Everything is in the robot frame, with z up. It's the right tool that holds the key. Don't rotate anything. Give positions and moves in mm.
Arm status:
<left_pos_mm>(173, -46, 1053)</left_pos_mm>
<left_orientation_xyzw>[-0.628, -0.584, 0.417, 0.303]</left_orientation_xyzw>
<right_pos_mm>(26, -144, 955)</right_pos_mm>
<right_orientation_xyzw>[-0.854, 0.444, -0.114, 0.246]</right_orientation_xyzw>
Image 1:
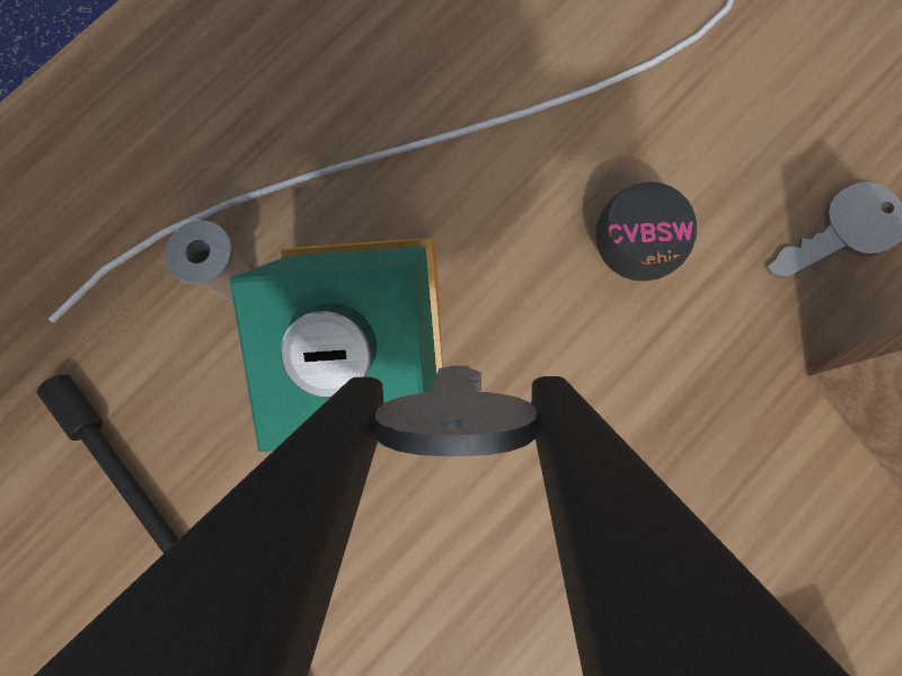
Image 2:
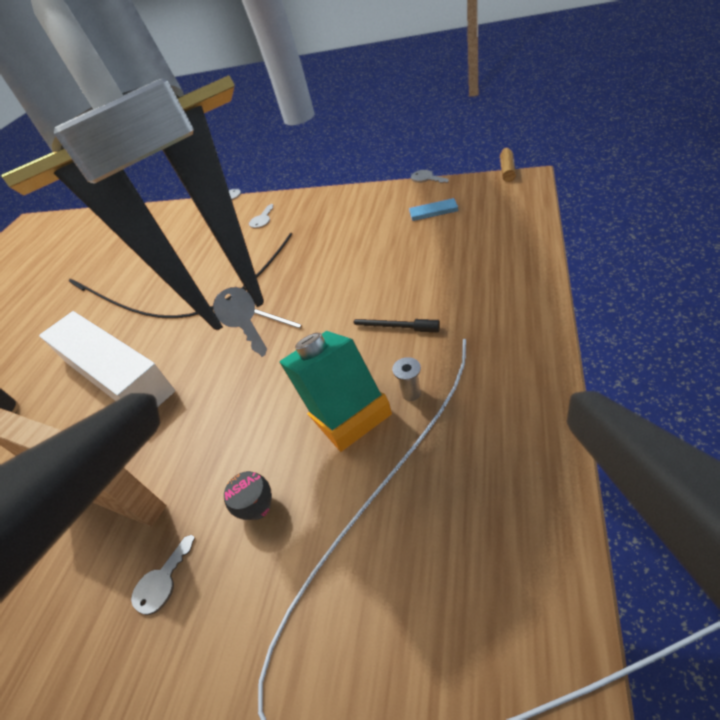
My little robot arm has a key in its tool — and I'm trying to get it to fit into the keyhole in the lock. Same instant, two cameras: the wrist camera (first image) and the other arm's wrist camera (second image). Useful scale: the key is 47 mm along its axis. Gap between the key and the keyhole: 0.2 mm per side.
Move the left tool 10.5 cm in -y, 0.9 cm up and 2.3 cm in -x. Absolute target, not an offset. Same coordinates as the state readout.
(150, -151, 1062)
